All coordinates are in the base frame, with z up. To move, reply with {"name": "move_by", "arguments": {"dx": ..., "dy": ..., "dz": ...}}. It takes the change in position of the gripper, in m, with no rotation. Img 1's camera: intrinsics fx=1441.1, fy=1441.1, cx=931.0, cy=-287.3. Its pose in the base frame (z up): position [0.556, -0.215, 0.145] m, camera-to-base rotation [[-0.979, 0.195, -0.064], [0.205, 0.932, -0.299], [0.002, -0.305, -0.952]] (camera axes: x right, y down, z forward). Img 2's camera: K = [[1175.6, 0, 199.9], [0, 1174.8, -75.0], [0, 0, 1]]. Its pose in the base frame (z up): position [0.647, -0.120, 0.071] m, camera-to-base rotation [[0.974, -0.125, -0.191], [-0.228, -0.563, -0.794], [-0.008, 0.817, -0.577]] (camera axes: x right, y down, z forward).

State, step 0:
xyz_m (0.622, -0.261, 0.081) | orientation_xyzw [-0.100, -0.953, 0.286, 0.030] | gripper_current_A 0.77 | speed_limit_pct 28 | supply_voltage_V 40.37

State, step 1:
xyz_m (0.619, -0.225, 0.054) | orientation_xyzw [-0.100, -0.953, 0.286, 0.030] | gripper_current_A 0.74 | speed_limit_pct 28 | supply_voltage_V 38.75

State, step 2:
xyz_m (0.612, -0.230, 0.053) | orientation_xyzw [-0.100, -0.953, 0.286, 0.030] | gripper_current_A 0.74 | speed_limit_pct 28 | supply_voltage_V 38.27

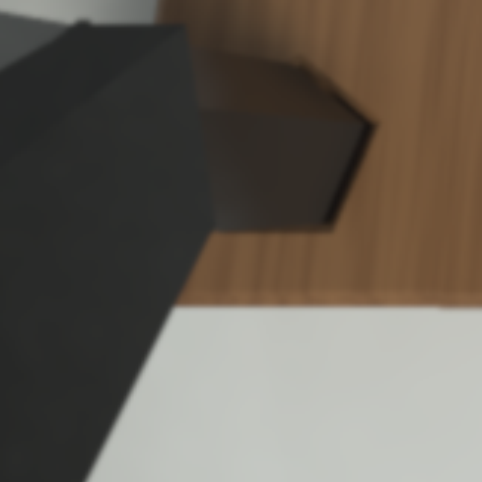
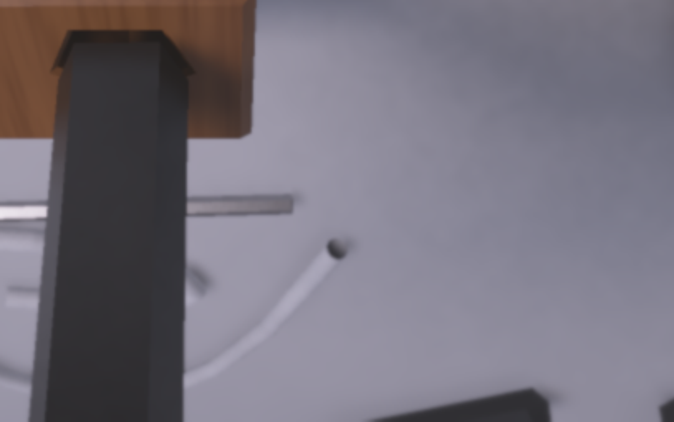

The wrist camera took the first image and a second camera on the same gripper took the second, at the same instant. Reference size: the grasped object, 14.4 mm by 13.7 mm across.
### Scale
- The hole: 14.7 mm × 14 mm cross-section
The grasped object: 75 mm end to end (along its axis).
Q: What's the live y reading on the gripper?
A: -0.230
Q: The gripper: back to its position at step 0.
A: {"name": "move_by", "arguments": {"dx": 0.010, "dy": -0.031, "dz": 0.028}}
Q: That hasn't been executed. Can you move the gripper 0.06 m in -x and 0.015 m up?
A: {"name": "move_by", "arguments": {"dx": -0.060, "dy": 0.000, "dz": 0.015}}
